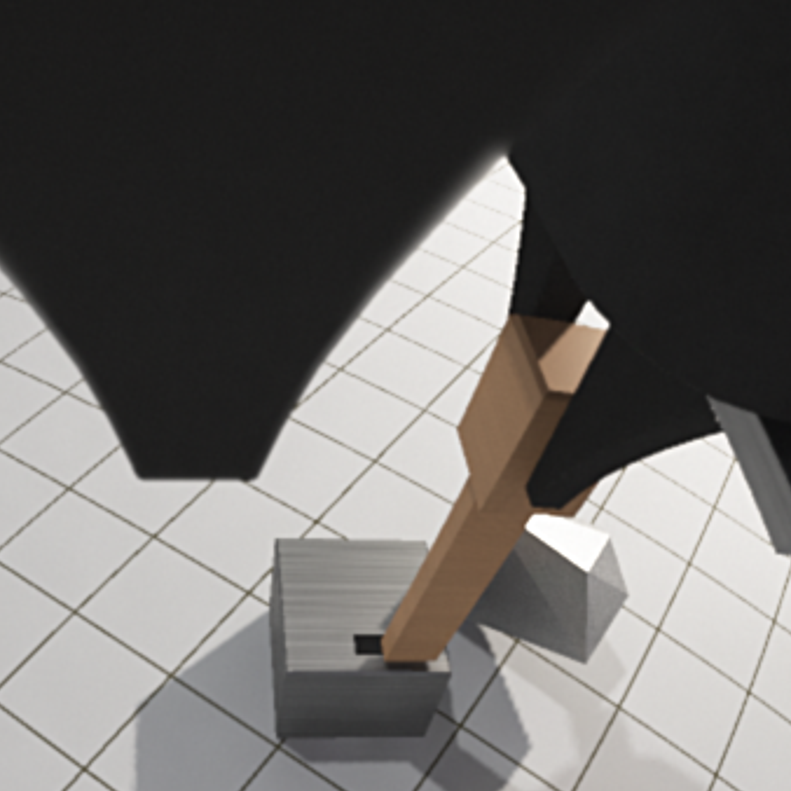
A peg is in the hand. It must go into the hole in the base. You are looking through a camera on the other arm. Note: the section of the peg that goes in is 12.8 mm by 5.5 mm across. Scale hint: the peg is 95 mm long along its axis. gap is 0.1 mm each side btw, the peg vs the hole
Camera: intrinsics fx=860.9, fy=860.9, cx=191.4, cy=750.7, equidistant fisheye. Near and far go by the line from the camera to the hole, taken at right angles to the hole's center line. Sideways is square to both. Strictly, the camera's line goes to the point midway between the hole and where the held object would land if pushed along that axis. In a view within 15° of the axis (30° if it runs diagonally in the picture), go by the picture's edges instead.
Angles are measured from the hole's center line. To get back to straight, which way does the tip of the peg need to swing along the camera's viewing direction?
Toward the camera
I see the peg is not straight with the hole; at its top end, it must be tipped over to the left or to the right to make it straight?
It must be tipped to the left.
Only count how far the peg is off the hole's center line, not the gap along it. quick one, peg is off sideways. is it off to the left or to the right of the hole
to the right
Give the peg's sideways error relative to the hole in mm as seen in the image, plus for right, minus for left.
+7 mm
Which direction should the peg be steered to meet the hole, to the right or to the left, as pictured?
It should be steered to the left.
